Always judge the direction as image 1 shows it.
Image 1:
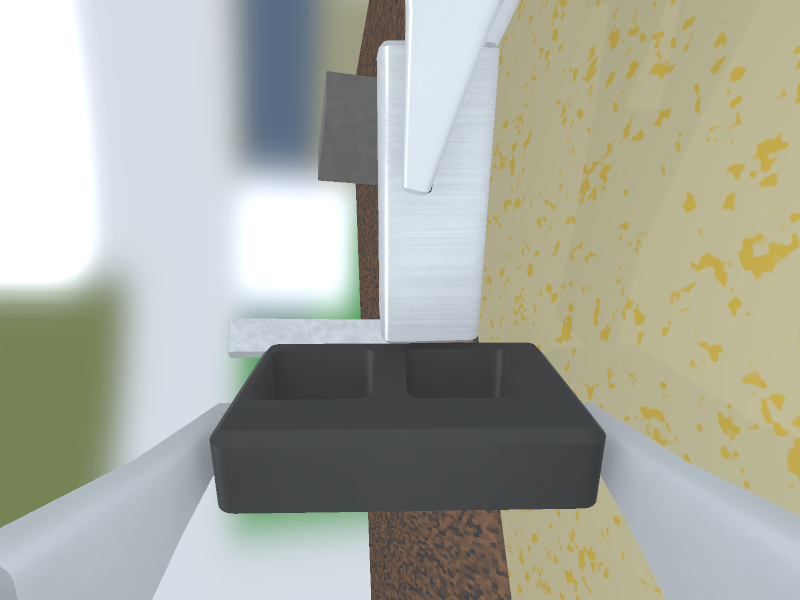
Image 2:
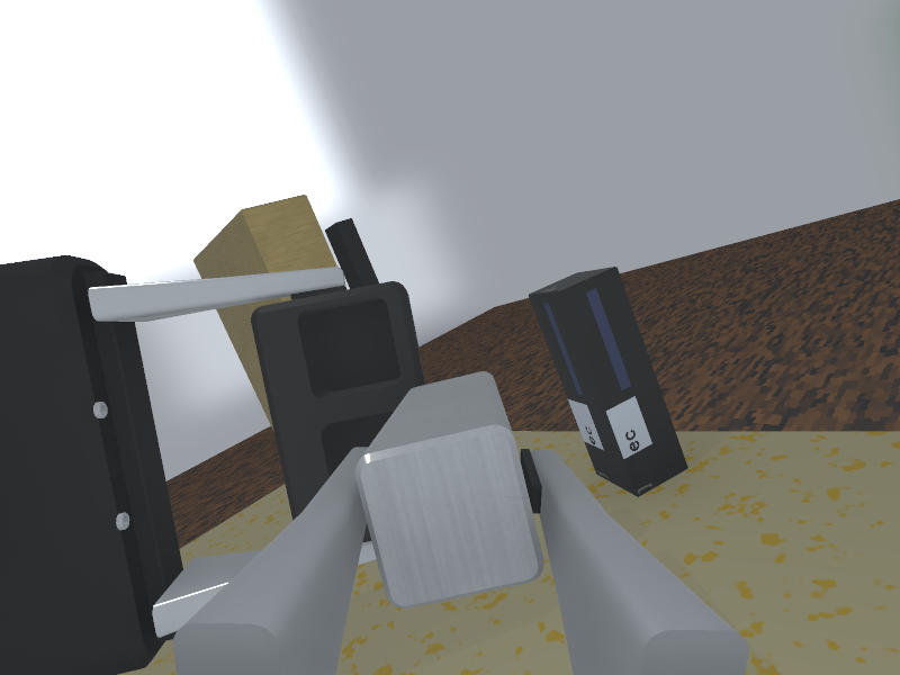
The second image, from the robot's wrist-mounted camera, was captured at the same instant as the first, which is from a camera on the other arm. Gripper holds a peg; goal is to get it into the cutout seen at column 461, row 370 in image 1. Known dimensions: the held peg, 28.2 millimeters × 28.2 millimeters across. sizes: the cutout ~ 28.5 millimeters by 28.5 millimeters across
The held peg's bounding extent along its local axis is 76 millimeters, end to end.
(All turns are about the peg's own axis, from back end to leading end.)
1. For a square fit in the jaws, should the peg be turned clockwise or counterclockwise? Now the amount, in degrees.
15° clockwise
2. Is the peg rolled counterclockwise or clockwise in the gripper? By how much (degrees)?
15° counterclockwise
